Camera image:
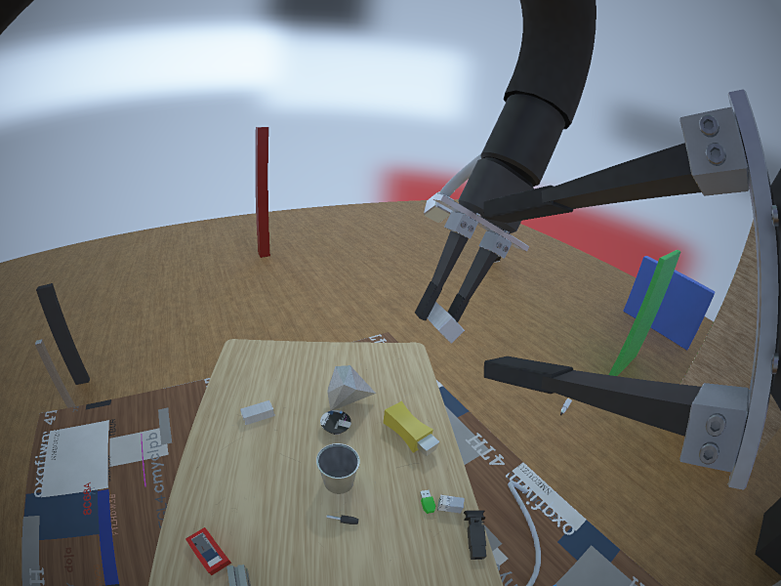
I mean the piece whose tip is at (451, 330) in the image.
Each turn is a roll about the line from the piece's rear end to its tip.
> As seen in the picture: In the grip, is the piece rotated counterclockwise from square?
No

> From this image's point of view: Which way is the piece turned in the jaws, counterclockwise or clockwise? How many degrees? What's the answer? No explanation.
Clockwise, 21 degrees
